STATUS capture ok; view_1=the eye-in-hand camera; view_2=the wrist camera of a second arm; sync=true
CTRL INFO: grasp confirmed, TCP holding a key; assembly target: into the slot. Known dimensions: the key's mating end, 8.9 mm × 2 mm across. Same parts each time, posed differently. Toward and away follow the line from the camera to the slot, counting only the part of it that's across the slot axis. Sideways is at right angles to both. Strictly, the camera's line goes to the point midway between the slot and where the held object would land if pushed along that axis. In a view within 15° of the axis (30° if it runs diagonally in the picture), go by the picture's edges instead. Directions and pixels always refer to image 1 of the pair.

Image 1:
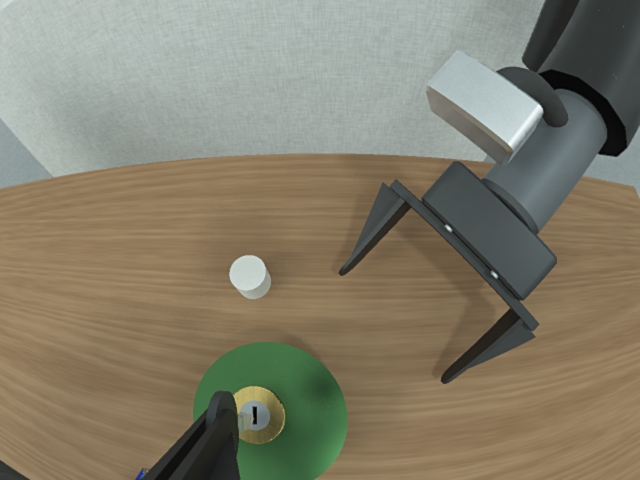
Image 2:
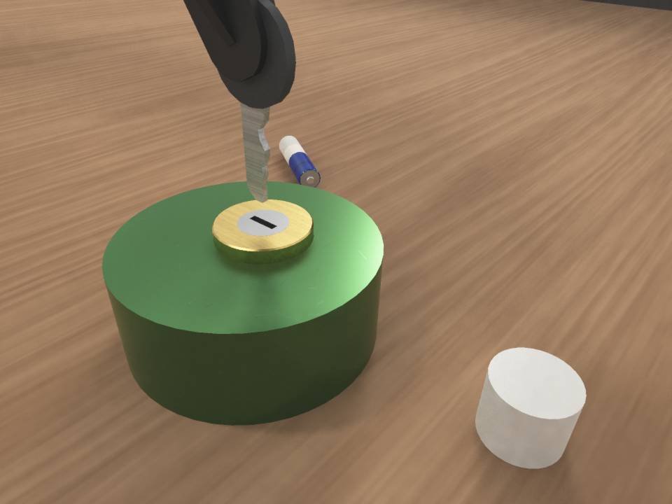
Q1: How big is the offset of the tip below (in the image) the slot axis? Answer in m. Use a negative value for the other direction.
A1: 0.0000
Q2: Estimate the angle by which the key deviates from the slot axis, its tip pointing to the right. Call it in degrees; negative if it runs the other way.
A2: 0.0
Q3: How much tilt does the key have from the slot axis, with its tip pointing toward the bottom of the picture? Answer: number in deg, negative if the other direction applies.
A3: 0.0
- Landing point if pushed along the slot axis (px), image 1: (254, 415)

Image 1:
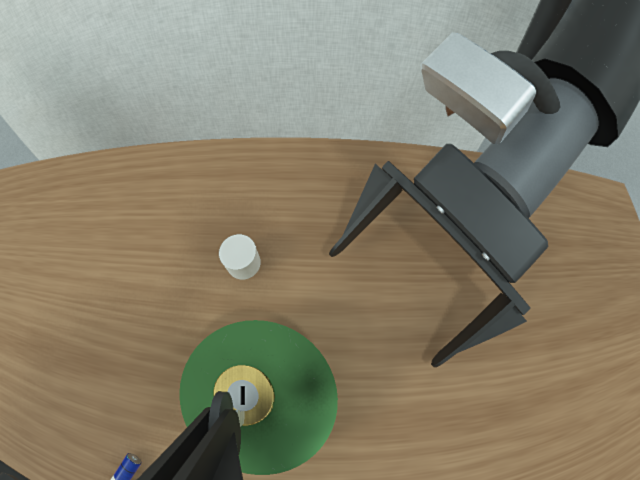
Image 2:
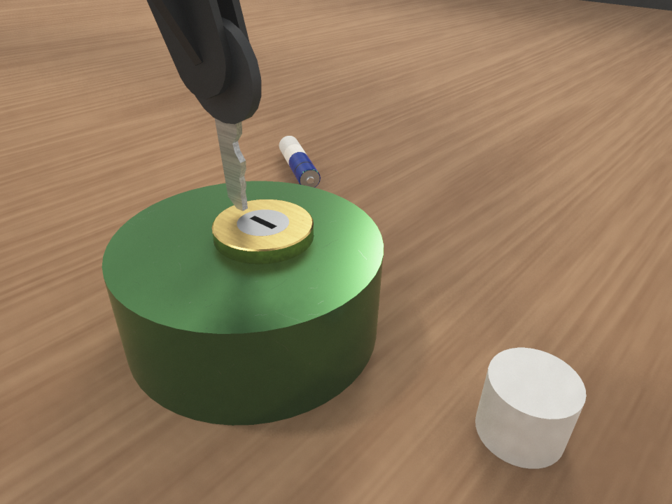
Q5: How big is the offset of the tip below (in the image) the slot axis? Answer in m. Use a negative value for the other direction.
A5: +0.0083
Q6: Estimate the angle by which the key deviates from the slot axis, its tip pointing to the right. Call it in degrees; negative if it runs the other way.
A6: -3.0
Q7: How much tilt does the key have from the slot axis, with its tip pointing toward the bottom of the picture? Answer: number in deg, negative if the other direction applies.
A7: -1.3
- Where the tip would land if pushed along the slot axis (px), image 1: (243, 412)

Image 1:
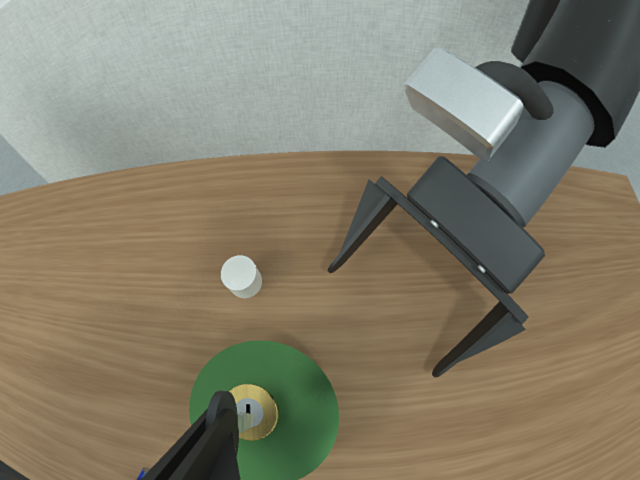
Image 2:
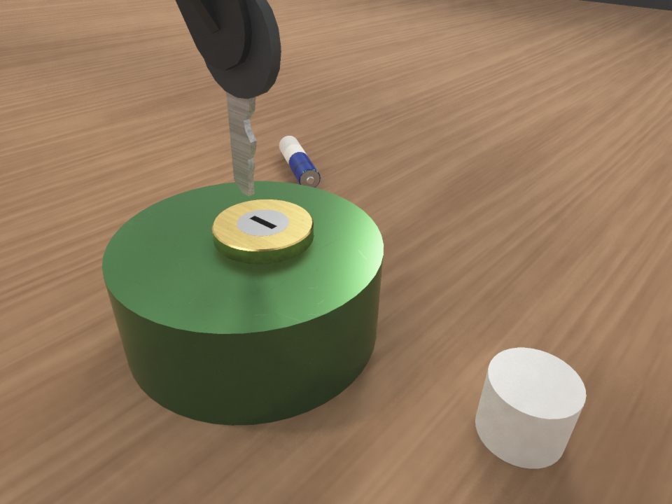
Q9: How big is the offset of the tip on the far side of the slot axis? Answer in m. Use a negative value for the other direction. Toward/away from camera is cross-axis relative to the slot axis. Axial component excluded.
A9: -0.0033
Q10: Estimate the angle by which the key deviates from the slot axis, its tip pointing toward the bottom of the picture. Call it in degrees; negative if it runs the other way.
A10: +0.8
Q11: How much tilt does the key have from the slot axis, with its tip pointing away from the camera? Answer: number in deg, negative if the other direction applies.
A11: +0.7
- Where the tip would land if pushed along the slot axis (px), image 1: (256, 414)

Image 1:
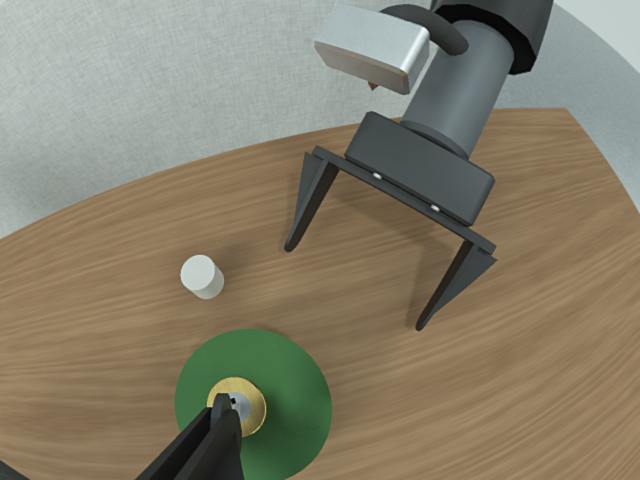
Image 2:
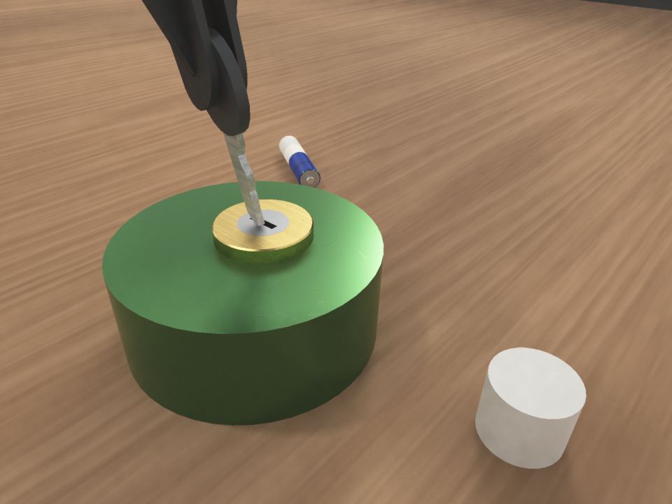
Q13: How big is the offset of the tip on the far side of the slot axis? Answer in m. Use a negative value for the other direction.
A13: -0.0019
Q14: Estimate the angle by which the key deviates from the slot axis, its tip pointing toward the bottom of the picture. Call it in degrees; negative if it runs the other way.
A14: -10.4
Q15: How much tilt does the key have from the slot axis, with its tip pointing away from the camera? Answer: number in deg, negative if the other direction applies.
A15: +5.8
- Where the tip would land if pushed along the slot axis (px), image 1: (238, 405)

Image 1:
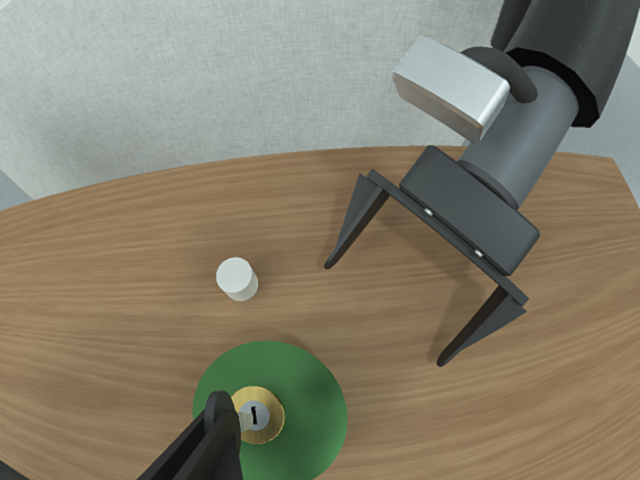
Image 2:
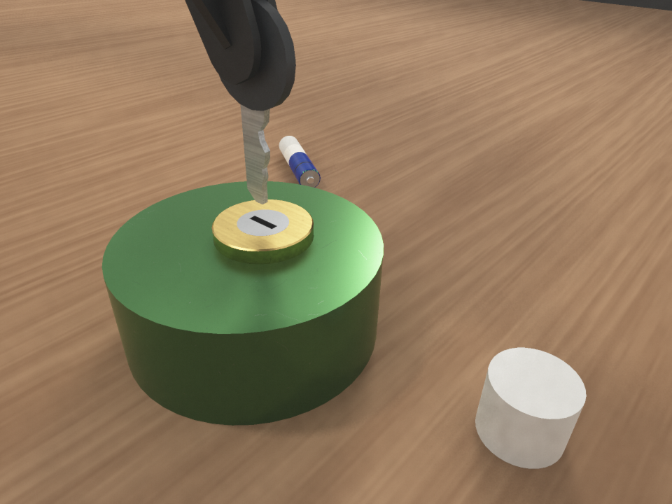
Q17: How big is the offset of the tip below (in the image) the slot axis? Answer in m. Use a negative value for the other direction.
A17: 0.0000
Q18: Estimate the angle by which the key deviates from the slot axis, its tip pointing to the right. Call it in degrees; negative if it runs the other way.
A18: 0.0
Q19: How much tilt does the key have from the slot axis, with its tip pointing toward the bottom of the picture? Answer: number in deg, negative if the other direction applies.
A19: 0.0
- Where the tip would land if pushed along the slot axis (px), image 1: (254, 415)

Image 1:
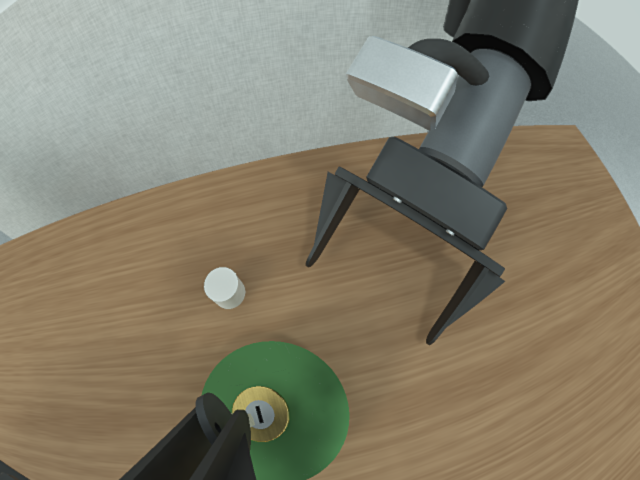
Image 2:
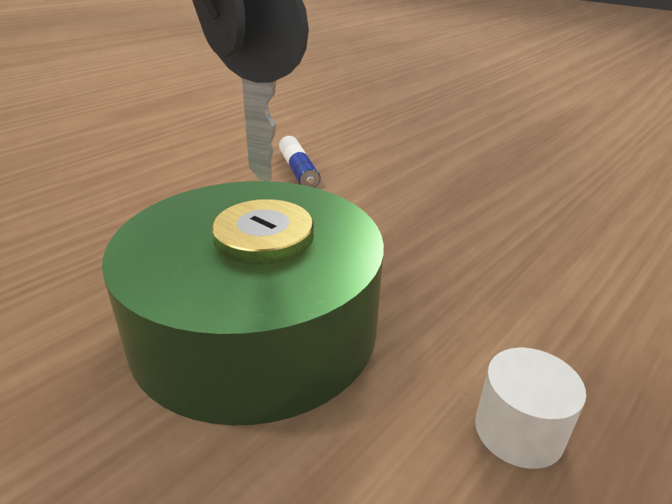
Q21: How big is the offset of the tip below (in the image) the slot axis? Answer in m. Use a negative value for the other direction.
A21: 0.0000
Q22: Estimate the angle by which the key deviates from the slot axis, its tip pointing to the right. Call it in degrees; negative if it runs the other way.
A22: 0.0
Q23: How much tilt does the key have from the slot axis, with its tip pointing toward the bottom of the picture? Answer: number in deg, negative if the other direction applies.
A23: 0.0
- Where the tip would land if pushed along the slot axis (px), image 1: (256, 414)
